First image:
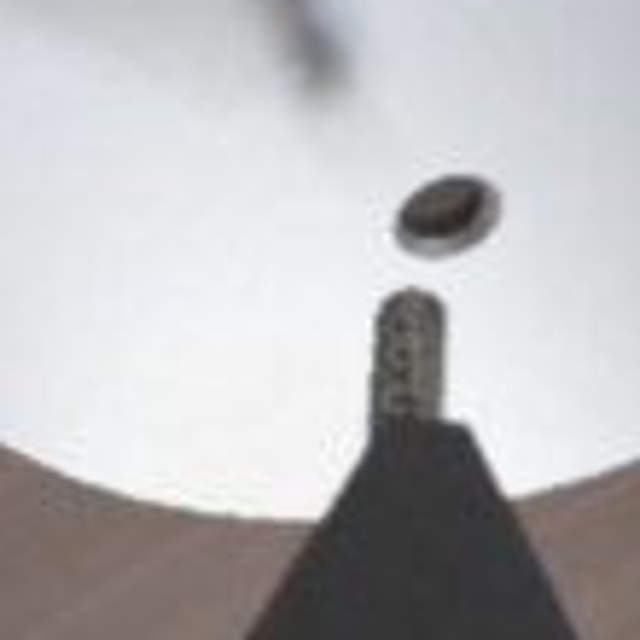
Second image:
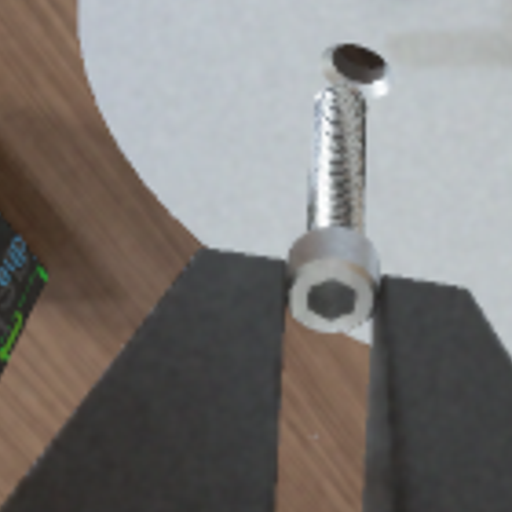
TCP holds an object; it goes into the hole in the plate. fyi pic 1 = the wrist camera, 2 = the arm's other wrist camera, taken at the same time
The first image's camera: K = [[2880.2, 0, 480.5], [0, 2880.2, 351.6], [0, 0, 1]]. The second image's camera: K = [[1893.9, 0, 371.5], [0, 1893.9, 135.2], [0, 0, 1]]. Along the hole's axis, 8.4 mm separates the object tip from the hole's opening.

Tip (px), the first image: (412, 317)
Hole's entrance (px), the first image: (448, 217)
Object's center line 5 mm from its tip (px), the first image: (409, 362)
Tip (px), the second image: (340, 103)
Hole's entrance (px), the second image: (356, 70)
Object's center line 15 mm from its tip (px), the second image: (336, 197)
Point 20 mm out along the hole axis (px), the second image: (296, 227)
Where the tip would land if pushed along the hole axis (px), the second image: (365, 40)
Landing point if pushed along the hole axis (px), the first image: (376, 225)
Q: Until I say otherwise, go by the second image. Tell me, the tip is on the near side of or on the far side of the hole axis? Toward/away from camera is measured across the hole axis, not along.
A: Near side
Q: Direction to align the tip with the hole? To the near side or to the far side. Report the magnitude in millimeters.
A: 4.8 mm to the far side
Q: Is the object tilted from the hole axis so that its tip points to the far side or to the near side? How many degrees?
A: 20 degrees to the far side
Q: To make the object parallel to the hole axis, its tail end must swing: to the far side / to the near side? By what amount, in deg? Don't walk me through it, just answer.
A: 20 degrees to the far side
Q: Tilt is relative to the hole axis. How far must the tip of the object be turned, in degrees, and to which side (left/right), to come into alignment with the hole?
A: 10 degrees, right
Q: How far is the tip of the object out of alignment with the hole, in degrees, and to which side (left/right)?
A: 10 degrees, left
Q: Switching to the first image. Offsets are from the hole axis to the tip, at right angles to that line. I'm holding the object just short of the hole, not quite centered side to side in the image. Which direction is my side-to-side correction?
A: Rightward.
